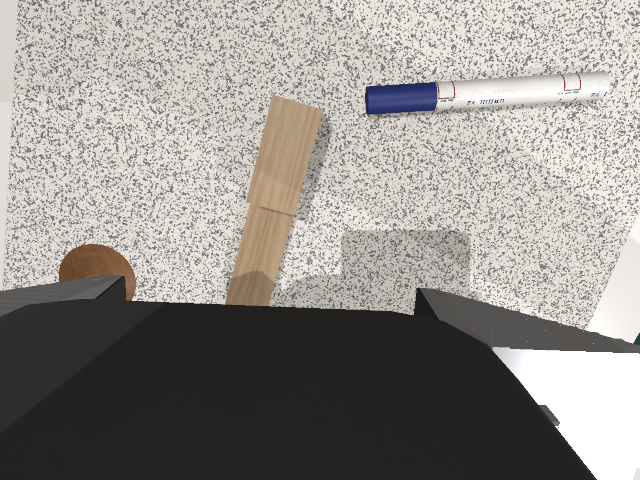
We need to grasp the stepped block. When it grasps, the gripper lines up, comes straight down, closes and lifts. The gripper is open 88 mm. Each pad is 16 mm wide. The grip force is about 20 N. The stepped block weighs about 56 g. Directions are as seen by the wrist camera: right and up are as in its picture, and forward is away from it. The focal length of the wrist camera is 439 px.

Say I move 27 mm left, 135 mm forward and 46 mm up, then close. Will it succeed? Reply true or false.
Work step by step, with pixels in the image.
Open fingertips: (179, 194) and (323, 201)
Their height above the table: 14 mm
Way in: clear.
The fingers overlap it by 23 mm from their tips.
Width at the pads: 28 mm
Once gripped, the pads press on it head-on.
Weight: about 56 g
Center of mass: (275, 195), 3 mm horizontally from the middle of where it's gripped
The pads can hold that.
Answer: true
